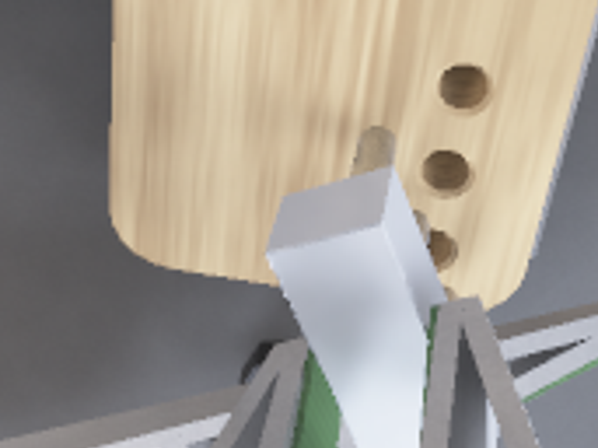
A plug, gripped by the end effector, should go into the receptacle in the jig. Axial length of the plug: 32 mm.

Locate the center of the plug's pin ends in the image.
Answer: x=410, y=224
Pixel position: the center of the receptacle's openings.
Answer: x=445, y=173
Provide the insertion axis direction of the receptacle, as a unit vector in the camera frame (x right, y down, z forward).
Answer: [0.12, -0.65, 0.75]
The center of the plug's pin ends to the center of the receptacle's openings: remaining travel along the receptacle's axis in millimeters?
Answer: 2.6 mm
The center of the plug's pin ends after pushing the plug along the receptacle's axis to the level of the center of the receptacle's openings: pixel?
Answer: x=412, y=213
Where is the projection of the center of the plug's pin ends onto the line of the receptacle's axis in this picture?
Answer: x=444, y=185
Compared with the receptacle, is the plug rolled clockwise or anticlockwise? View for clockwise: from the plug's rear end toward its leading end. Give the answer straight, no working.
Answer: anticlockwise
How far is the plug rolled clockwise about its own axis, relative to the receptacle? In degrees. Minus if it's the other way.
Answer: -29
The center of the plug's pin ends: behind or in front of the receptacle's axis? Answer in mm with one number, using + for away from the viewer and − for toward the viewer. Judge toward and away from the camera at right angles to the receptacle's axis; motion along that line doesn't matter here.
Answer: +6.3
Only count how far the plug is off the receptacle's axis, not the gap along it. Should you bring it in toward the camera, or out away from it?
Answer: In toward the camera
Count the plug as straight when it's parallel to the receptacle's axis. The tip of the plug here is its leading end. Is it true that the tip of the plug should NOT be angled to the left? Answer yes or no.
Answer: no
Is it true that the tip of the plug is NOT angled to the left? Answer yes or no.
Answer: yes
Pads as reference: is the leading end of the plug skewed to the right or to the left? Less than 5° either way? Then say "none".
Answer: none
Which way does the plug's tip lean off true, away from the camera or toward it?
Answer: Away
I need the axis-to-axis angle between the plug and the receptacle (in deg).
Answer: 4°
